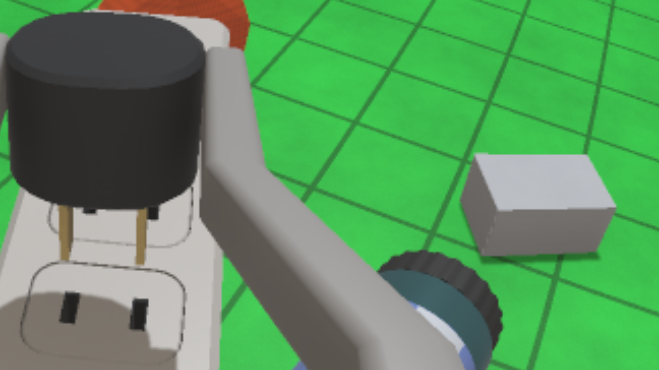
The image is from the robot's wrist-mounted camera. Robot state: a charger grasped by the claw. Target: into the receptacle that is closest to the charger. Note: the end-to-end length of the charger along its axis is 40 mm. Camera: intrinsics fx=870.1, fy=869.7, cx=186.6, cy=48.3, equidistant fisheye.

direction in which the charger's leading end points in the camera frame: [-0.05, 0.91, 0.42]

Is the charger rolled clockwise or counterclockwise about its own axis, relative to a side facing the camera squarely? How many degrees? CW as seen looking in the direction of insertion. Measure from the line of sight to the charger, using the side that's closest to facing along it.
clockwise, 5 degrees

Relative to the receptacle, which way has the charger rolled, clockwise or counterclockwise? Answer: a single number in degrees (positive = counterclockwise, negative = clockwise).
2
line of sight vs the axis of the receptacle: 40 degrees
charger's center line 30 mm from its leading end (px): x=104, y=99

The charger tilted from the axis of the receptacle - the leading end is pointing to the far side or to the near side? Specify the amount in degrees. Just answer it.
near side, 7 degrees
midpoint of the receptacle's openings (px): x=104, y=310
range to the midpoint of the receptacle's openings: 16.1 cm
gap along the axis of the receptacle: 15.5 mm
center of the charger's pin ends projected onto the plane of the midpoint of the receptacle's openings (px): x=104, y=311
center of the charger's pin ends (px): x=103, y=253
